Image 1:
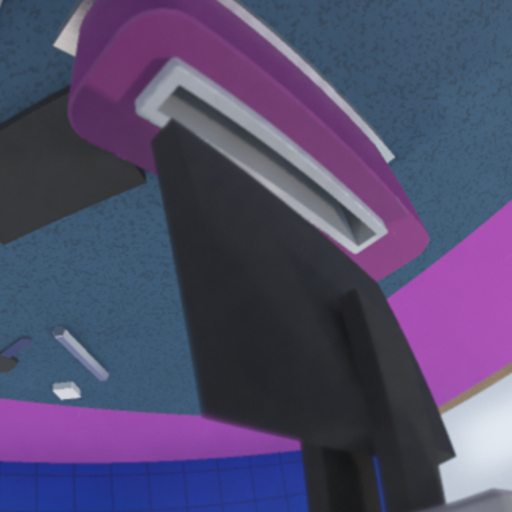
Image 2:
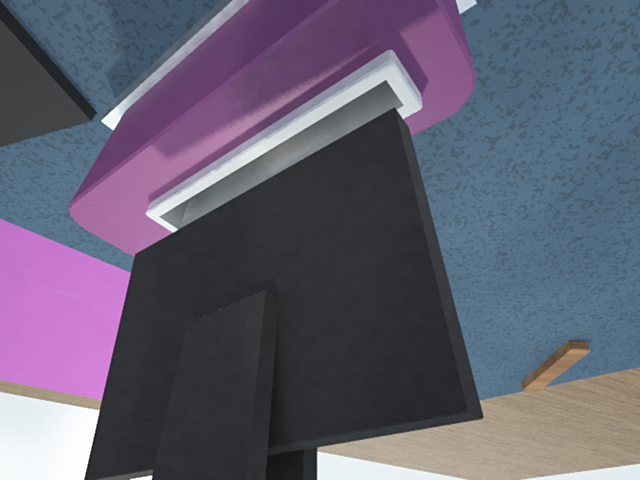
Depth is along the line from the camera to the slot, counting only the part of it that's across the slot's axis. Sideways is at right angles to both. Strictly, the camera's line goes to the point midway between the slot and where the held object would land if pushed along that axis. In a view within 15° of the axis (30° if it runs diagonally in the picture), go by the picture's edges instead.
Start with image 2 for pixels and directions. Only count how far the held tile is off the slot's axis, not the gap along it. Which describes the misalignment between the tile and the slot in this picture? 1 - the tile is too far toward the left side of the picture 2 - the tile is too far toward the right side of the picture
1
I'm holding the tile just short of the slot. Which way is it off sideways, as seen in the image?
Left.
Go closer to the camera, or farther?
Farther.
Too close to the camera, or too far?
Too close.
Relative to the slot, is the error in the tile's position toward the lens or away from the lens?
Toward the lens
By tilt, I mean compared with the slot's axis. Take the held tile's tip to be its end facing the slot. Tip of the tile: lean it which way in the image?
Right
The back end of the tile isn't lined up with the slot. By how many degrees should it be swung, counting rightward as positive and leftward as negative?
-8°
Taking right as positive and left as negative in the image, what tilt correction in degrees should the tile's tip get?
8°
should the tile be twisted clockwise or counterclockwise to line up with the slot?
counterclockwise
